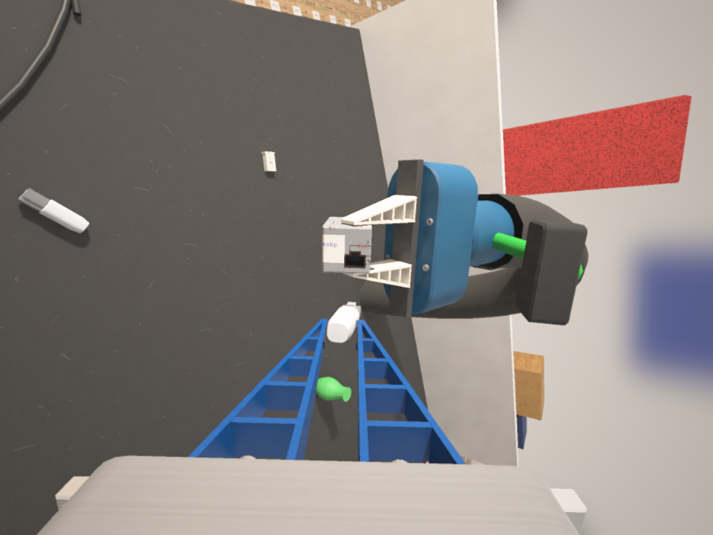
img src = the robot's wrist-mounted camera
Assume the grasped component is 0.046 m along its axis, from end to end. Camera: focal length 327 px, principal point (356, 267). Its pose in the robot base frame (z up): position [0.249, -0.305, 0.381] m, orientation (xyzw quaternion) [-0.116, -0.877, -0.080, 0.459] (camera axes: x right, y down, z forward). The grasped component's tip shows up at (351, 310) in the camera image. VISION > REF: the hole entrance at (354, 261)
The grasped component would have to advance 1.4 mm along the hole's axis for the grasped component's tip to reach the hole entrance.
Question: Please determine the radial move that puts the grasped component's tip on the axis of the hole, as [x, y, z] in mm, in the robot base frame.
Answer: [-3.5, -32.7, 5.2]

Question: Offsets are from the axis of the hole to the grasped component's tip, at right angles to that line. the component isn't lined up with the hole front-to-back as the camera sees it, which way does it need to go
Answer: forward, toward the camera

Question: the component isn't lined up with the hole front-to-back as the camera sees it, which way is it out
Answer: back, away from the camera

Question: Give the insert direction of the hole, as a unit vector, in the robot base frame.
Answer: [-0.83, 0.00, -0.56]

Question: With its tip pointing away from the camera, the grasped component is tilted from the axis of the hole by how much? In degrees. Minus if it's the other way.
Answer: 7

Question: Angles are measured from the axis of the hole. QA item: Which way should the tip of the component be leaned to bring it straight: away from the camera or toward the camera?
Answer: The tip should be leaned 7° toward the camera.

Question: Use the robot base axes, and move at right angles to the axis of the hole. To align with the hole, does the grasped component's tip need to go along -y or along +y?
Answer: -y

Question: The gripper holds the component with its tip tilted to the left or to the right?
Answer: The tip is tilted to the right.

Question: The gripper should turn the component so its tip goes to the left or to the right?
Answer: So the tip goes to the left.
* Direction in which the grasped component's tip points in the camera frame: [0.15, -0.13, 0.98]
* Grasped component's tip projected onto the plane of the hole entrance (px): (351, 309)
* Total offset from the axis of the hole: 33.3 mm
